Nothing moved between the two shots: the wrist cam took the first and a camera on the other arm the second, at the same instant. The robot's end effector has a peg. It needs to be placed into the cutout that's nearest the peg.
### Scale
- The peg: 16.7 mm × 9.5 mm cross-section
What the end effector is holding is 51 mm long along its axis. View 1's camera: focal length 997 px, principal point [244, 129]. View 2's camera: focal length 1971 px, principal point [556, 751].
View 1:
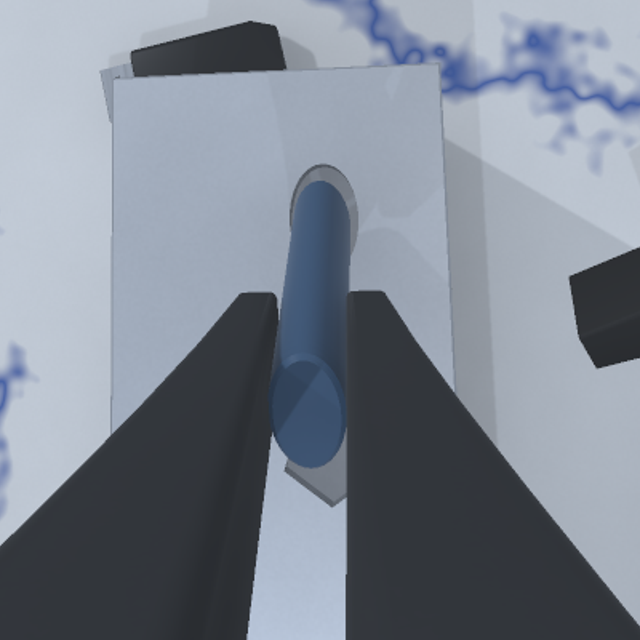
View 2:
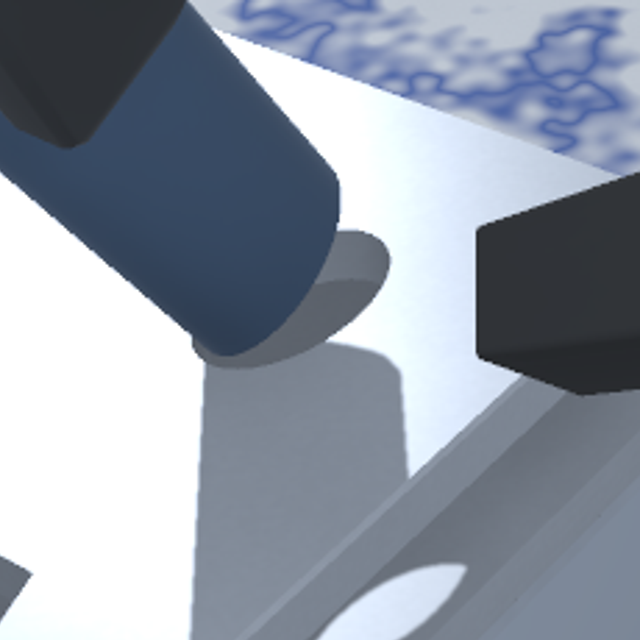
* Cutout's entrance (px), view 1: [323, 218]
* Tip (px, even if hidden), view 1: [322, 224]
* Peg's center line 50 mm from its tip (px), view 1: [307, 408]
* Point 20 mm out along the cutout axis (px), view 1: [315, 209]
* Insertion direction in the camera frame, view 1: [0.14, 0.16, 0.98]
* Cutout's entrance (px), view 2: [291, 296]
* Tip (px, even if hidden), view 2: [272, 261]
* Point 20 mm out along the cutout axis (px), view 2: [246, 58]
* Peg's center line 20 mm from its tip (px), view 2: [130, 119]
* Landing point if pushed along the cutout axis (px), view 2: [280, 304]
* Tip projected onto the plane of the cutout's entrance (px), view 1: [323, 226]

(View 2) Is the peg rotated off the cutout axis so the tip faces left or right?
Right

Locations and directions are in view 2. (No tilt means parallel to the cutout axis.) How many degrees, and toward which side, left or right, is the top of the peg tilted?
21 degrees, left

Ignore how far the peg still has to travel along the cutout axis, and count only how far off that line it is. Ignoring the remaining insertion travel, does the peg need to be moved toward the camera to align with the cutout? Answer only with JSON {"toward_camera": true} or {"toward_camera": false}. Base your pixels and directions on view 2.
{"toward_camera": false}

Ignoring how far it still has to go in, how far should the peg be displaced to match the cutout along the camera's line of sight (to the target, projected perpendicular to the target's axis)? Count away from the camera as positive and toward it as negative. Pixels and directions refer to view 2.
+0.8 mm

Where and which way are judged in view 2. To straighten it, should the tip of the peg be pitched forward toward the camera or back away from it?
The tip should be pitched forward toward the camera.

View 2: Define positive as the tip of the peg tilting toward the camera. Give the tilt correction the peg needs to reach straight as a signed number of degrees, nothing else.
22

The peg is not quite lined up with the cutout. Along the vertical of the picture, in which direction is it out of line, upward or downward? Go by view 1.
Downward

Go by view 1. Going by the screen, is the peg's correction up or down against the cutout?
The correction is up on the screen.
